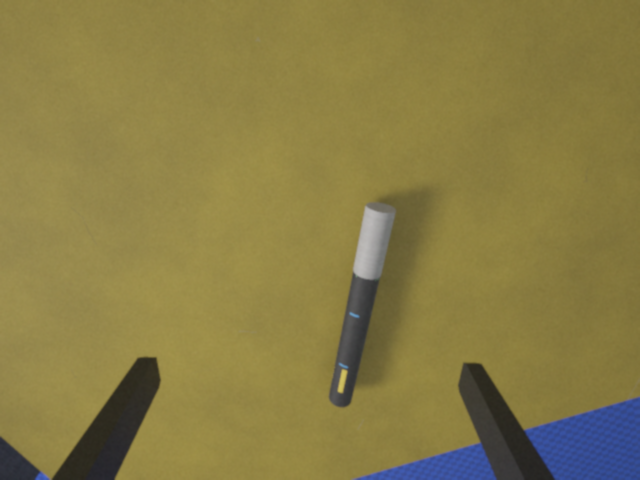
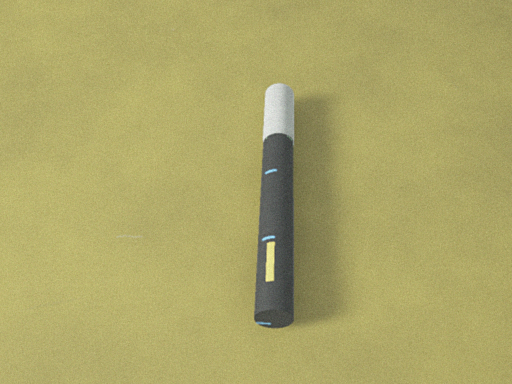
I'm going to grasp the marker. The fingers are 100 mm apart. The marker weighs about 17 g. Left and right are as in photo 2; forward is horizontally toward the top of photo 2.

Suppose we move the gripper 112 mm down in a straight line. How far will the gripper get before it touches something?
About 106 mm
